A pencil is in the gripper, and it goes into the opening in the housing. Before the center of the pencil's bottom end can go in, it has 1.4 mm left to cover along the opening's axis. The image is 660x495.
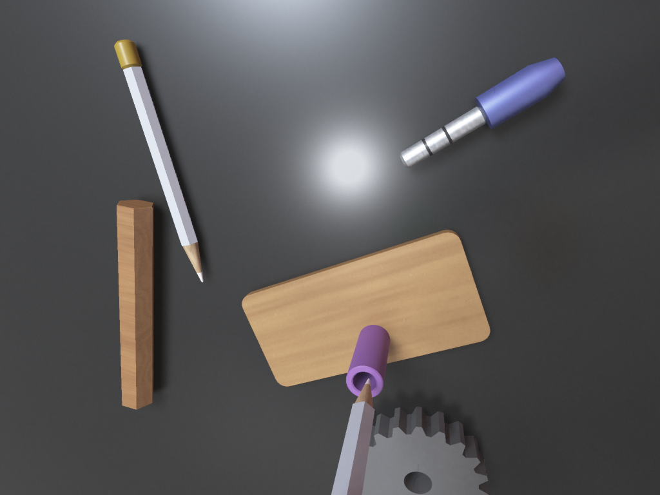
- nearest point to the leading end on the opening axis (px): (363, 385)
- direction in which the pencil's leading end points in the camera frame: [0.19, -0.25, 0.95]
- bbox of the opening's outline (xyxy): [352, 372, 376, 393]
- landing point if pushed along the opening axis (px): (369, 377)
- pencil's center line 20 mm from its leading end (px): (361, 417)
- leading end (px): (368, 379)
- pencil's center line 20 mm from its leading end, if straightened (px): (360, 419)
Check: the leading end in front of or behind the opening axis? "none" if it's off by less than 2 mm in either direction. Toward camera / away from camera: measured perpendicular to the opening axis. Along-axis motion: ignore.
in front
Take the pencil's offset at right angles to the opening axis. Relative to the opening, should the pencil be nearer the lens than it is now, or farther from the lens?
Farther
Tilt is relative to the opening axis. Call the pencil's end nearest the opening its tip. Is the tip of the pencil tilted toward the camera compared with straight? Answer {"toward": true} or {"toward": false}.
{"toward": false}
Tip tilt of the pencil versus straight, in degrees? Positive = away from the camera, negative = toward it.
+2.5°
